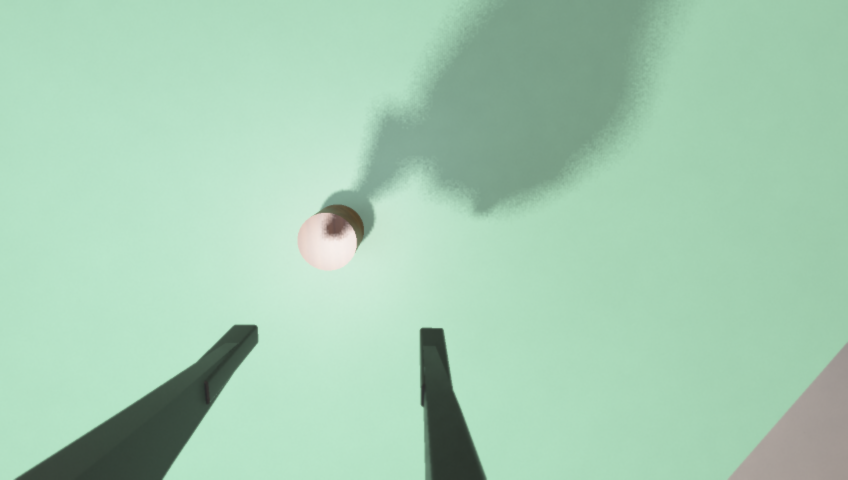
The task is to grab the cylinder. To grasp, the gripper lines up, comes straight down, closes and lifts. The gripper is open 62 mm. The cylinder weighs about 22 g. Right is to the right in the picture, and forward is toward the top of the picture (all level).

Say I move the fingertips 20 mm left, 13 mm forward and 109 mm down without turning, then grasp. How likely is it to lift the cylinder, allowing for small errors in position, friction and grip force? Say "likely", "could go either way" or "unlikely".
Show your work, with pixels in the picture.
Open fingertips: [287, 239] and [385, 242]
Their height above the table: 21 mm
Way in: clear.
The fingers overlap it by 17 mm from their tips.
Width at the pads: 34 mm
Once gripped, the pads press on it head-on.
Weight: about 22 g
Center of mass: [333, 235], 3 mm horizontally from the middle of where it's gripped
The pads can hold that.
Answer: likely
